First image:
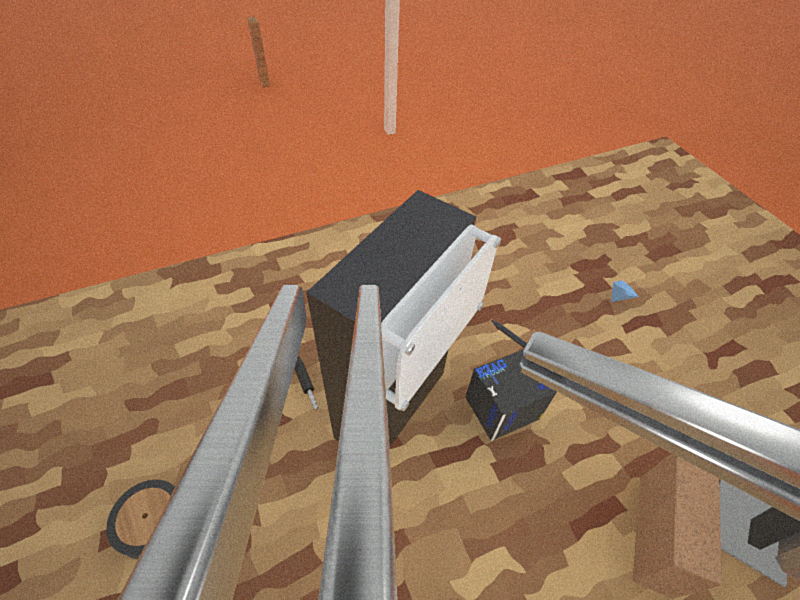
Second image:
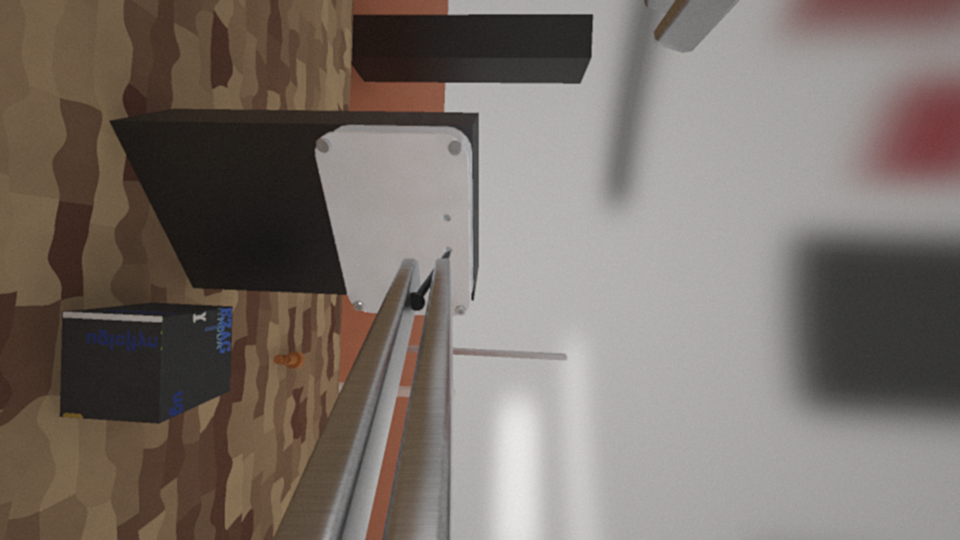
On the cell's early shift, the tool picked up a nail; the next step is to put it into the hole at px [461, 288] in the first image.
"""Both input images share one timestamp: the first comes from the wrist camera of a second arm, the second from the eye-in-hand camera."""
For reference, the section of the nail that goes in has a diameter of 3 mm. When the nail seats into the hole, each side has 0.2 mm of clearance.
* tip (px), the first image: (490, 320)
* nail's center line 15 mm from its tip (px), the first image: (516, 339)
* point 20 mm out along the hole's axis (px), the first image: (495, 306)
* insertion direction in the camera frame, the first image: [-0.82, -0.46, 0.33]
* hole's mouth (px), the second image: (448, 250)
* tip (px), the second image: (450, 250)
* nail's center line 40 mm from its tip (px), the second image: (416, 299)
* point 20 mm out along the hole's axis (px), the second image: (441, 271)
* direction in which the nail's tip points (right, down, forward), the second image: [0.20, -0.45, 0.87]
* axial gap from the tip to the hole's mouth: 23.1 mm
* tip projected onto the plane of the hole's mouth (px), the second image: (456, 227)
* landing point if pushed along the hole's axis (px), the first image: (450, 298)
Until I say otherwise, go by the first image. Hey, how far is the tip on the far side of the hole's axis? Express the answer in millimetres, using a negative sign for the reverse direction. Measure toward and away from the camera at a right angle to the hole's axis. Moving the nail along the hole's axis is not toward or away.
-11.4
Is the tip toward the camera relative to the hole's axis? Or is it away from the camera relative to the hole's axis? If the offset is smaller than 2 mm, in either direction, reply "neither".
toward
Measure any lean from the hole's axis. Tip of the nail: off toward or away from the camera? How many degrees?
Toward, 3°
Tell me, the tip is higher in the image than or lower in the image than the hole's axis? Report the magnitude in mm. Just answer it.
lower, 6.8 mm
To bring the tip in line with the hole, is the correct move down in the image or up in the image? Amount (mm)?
up, 6.8 mm
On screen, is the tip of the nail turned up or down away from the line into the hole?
up
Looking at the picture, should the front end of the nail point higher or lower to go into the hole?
lower
